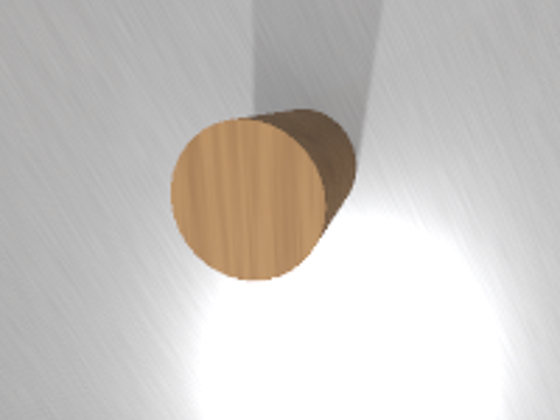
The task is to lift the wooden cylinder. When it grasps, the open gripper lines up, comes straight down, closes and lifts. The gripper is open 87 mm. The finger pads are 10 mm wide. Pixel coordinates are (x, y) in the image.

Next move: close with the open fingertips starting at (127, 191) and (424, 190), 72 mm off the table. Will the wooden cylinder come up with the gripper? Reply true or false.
true
